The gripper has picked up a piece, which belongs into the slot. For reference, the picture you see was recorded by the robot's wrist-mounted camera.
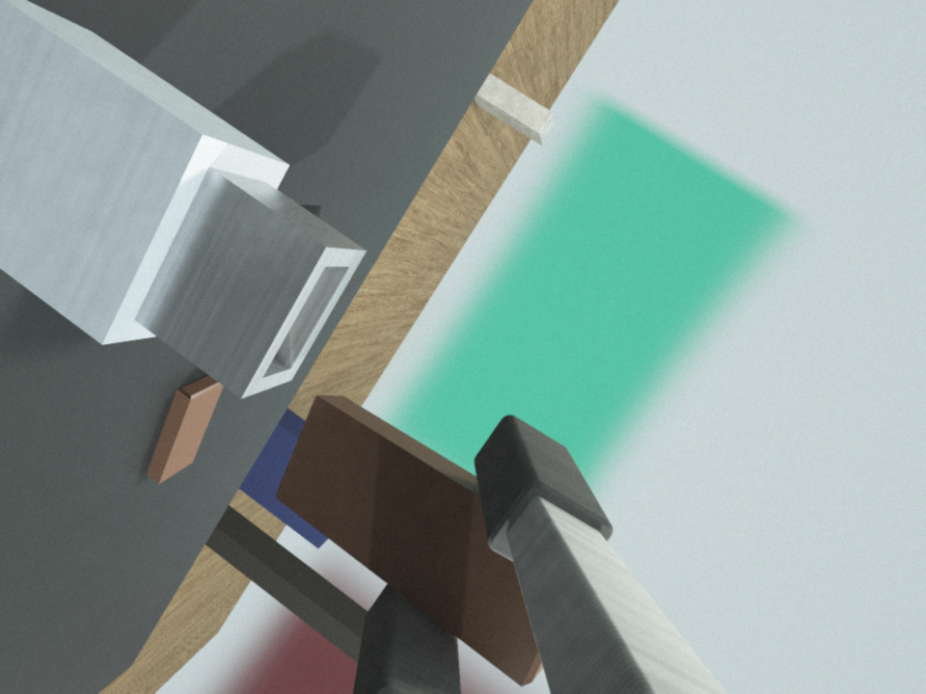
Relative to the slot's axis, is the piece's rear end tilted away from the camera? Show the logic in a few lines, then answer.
If it were straight, the piece would be seen about 77° from end-on
It's seen about 56° from end-on
Its rear end leans 77 - 56 = 21° towards the camera, so its tip points away from the camera
Answer: No
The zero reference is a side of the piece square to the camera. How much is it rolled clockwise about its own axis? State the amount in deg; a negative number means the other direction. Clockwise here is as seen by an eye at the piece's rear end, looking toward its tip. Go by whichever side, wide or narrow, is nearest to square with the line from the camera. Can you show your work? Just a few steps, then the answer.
Across its tip, its midline runs from [288, 487] to [324, 397]
Square to the camera, that would run from [274, 486] to [336, 402]
So it's rolled about 25° counterclockwise
Answer: -25
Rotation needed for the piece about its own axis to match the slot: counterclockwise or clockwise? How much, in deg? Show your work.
Across its tip, its midline runs from [288, 487] to [324, 397]
Matched to the slot, that would run from [290, 487] to [322, 397]
So it's rolled about 4° clockwise
Answer: 4° counterclockwise
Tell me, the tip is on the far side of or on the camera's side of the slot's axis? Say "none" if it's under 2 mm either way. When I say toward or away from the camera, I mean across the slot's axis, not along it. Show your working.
Tip at [306, 443], slot at [306, 321]
Gap along the axis ≈ 11.5 mm
Pushed straight in, it lands at [258, 408]
Its miss has a component of 16.8 px away from the camera
Scale that way ≈ 1.81 px/mm
Offset = 16.8 / 1.81 = 9.3 mm
Answer: Far side
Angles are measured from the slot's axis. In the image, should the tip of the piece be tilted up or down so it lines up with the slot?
up
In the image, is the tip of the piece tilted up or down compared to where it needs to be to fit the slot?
down
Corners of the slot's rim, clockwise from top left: [325, 266], [349, 266], [290, 368], [262, 378]
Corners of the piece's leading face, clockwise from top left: [314, 397], [334, 397], [298, 486], [277, 490]
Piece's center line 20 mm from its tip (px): [386, 497]
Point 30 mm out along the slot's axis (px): [441, 417]
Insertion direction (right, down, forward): [-0.82, -0.56, 0.11]
